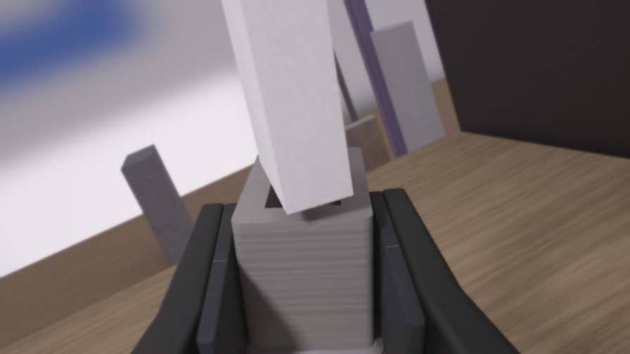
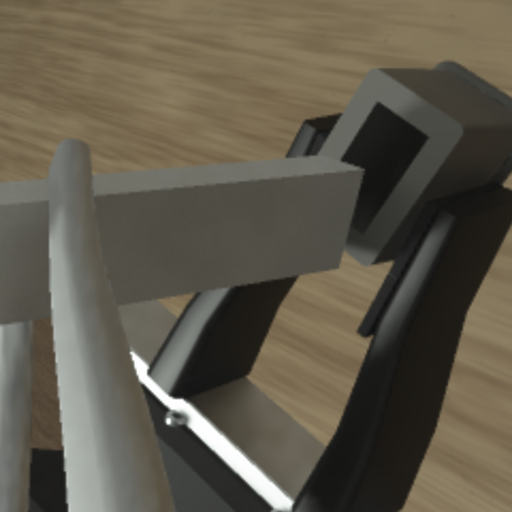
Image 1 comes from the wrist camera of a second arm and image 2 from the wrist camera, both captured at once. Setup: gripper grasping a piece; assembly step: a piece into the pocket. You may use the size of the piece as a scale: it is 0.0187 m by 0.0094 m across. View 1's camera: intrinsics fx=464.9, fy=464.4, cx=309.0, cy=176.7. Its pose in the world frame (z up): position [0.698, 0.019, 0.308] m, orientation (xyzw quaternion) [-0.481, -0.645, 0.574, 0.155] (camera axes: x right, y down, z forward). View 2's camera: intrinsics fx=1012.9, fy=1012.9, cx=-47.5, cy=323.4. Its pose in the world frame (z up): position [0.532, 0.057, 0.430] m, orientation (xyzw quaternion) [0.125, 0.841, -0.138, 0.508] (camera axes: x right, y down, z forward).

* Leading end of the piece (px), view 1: (302, 178)
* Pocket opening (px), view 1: (305, 179)
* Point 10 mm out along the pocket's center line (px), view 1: (301, 123)
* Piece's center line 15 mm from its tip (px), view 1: (283, 83)
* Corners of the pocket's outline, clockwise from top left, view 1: (278, 158), (338, 155), (341, 205), (264, 208)
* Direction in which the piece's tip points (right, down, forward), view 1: [0.16, 0.87, 0.46]
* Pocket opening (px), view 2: (369, 169)
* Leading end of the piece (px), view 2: (331, 211)
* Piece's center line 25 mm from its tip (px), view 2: (232, 224)
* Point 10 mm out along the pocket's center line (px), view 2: (338, 172)
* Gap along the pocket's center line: 4.0 mm
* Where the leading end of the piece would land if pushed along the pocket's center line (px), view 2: (344, 210)
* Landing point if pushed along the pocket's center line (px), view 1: (304, 202)
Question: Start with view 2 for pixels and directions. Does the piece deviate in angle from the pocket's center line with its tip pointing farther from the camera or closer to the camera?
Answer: Closer
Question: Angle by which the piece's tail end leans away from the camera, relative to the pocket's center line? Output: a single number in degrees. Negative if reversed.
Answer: 7
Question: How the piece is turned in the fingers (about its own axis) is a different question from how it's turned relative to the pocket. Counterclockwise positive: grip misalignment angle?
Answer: +19°
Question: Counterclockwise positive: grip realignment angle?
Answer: -19°
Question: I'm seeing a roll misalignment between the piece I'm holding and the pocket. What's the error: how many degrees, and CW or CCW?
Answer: 19° CCW
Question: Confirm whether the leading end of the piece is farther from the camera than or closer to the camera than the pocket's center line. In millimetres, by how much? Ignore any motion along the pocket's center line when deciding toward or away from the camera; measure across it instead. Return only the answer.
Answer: 5.7 mm farther
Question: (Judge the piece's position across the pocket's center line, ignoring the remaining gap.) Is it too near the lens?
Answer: No
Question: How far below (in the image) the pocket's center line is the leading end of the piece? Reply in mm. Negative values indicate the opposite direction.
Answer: 6.9
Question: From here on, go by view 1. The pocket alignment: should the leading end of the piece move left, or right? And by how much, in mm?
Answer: 0.5 mm right
